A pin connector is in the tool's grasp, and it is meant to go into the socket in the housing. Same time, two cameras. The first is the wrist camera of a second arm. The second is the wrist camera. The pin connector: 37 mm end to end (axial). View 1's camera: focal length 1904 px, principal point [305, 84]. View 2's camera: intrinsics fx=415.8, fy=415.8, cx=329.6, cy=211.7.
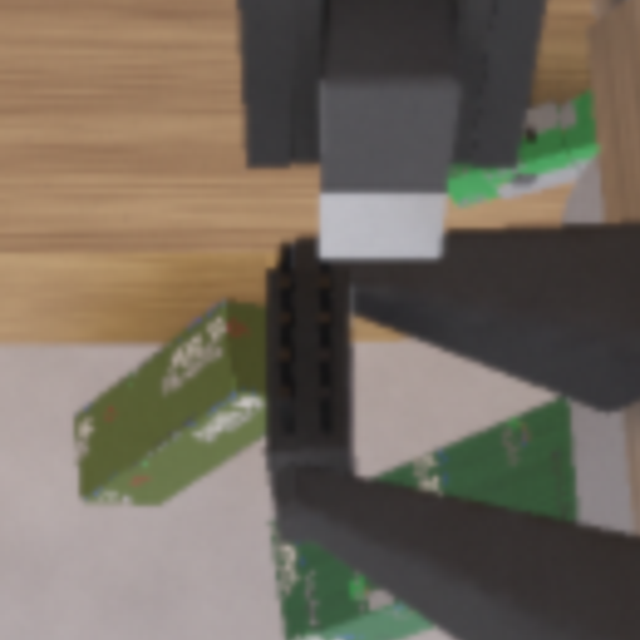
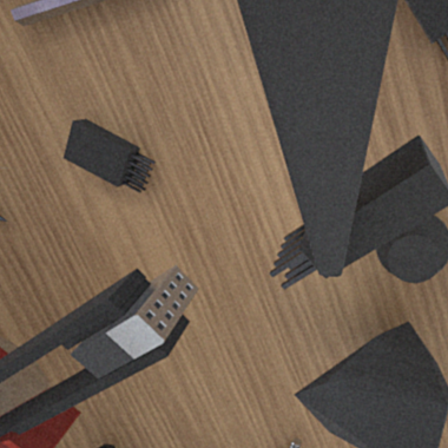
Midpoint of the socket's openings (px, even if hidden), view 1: [376, 146]
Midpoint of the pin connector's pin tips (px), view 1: [304, 317]
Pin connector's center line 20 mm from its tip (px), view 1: [312, 399]
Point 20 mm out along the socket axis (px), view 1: [369, 267]
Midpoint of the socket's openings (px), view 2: [171, 300]
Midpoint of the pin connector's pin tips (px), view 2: [284, 261]
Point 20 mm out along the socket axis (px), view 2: [233, 263]
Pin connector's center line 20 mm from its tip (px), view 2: [361, 212]
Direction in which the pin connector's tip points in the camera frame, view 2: [-0.79, 0.52, 0.33]
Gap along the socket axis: 30 mm
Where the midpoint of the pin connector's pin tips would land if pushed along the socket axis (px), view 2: [187, 316]
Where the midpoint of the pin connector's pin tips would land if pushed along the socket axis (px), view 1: [304, 145]

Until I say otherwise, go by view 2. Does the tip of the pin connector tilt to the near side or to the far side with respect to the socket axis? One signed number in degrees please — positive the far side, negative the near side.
-1

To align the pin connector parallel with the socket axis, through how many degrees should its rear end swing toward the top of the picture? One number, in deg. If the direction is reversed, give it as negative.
-3

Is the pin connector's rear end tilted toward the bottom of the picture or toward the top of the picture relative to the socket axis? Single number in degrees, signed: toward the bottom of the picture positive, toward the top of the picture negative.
-3

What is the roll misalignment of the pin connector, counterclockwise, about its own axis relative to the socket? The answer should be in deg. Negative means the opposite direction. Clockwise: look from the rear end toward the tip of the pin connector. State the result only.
0

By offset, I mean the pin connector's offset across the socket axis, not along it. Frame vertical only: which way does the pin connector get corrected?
Toward the top

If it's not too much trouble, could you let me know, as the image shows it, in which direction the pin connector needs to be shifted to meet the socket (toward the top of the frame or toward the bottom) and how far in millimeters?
Toward the top of the frame, 5 mm

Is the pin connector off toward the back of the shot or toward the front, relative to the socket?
Toward the back

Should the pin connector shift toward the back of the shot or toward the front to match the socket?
Toward the front

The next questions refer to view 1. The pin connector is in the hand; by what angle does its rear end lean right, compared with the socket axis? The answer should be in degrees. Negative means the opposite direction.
2
